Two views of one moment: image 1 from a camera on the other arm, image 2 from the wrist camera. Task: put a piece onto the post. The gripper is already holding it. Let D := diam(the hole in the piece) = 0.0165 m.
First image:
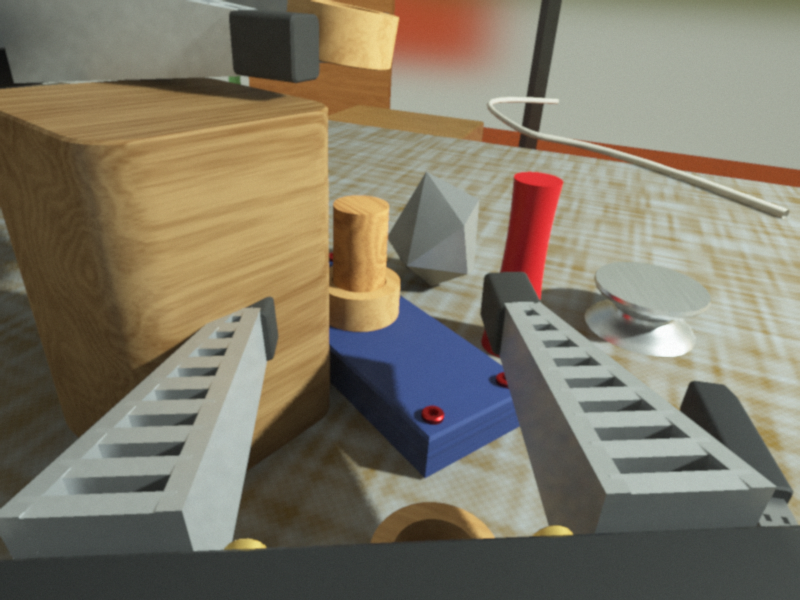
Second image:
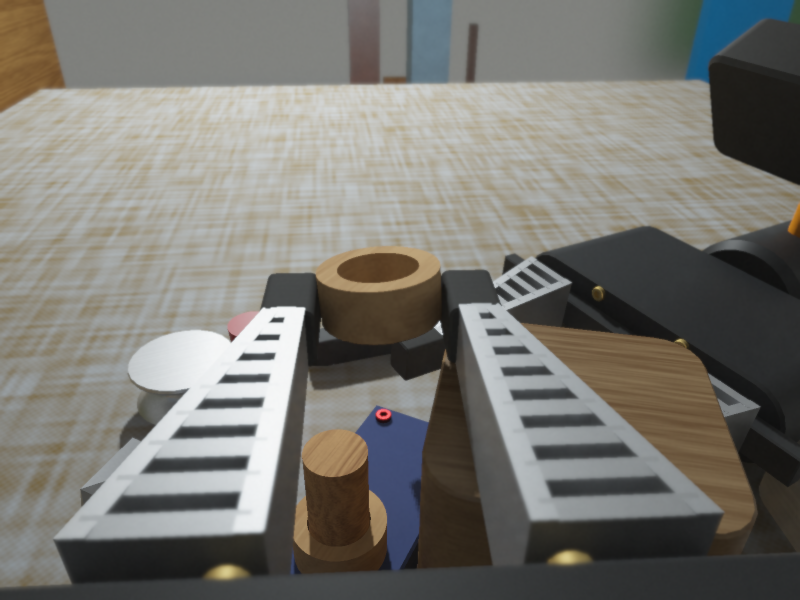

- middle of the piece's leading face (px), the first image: (337, 58)
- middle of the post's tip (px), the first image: (361, 204)
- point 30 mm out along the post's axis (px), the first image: (363, 92)
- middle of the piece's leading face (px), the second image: (382, 316)
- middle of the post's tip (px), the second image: (335, 452)
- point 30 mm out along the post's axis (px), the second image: (329, 349)
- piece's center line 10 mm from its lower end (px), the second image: (378, 271)
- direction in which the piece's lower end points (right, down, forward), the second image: [0.06, 0.91, 0.41]
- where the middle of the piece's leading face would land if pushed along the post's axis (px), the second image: (382, 454)
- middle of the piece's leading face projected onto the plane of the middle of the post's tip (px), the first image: (337, 215)
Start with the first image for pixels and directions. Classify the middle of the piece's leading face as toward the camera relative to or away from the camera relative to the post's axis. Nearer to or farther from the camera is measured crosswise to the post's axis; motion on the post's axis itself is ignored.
toward
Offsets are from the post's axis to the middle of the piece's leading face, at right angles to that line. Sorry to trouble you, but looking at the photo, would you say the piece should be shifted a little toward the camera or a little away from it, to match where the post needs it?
away
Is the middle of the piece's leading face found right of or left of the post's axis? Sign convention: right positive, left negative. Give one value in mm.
-6
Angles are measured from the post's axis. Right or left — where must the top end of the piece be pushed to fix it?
It must be pushed to the left.
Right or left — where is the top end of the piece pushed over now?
It is pushed over to the right.
